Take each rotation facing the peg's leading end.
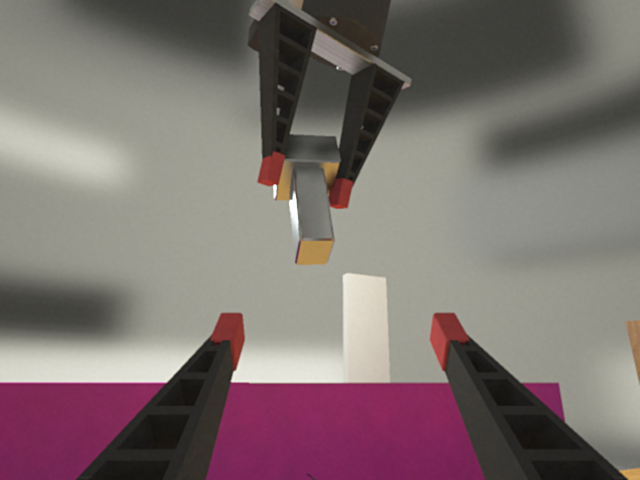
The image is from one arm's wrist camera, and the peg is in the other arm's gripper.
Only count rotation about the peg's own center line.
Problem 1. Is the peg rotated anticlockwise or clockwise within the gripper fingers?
anticlockwise
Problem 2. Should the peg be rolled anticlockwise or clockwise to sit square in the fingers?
clockwise
